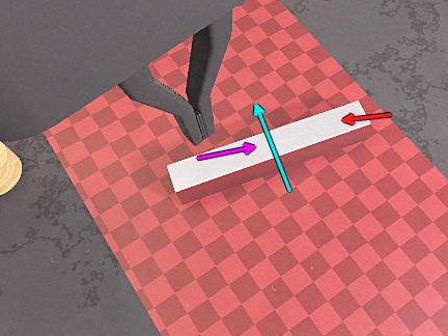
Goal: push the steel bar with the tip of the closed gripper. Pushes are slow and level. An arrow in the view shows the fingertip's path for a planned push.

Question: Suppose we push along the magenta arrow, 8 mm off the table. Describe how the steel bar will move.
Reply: It slides along with almost no turn.
